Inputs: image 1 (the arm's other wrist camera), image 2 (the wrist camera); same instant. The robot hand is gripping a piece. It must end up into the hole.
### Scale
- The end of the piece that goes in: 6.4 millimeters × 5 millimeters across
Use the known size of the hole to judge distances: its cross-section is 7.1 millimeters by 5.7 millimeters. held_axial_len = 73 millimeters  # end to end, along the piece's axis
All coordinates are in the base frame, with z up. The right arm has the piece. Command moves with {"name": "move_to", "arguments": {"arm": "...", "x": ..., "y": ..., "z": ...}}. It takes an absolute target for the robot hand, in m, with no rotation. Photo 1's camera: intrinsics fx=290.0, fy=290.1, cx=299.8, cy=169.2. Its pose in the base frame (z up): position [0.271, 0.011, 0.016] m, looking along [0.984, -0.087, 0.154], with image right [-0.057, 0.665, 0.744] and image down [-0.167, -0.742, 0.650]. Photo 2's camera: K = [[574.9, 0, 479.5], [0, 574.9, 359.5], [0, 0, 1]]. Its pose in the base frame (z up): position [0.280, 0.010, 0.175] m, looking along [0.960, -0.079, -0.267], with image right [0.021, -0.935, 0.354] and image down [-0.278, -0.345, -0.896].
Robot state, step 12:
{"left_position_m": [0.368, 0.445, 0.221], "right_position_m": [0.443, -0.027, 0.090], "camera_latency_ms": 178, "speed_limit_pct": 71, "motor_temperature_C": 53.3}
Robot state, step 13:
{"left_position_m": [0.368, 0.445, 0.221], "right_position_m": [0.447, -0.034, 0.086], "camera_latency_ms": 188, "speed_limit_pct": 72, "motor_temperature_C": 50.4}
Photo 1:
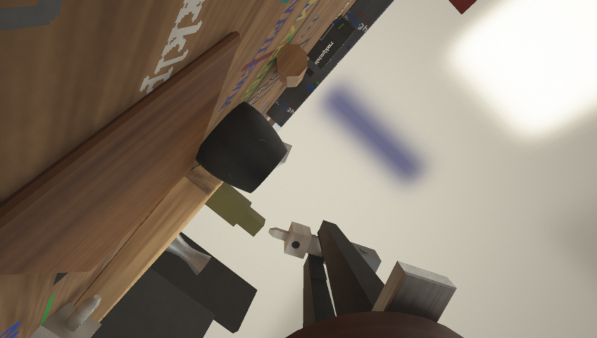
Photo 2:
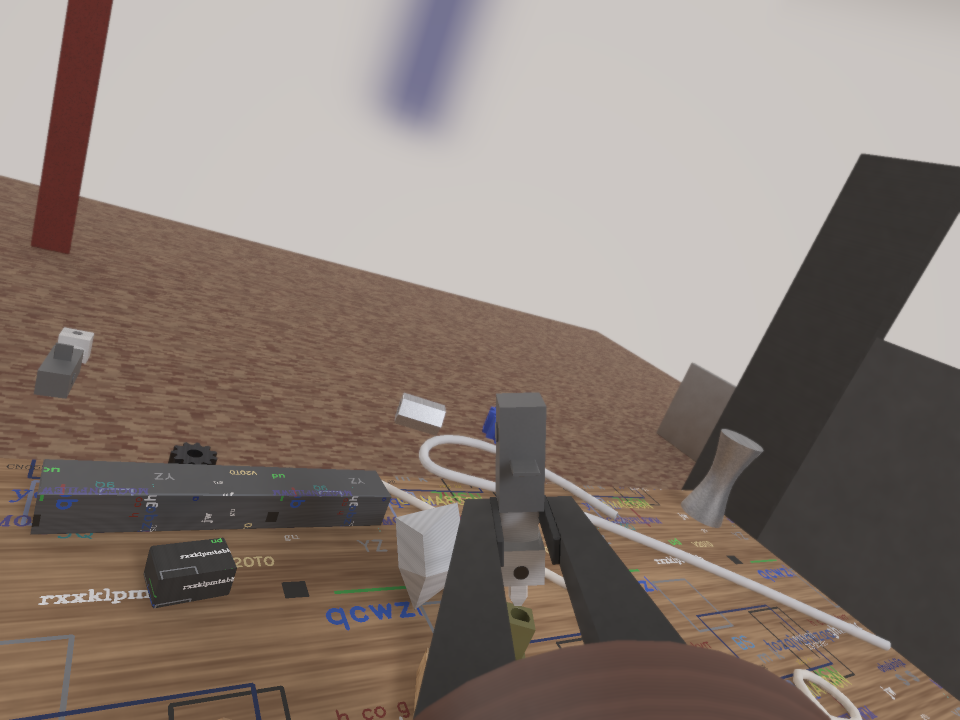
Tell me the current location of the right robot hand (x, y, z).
[0.447, -0.034, 0.086]

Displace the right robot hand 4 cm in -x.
{"name": "move_to", "arguments": {"arm": "right", "x": 0.407, "y": -0.034, "z": 0.086}}
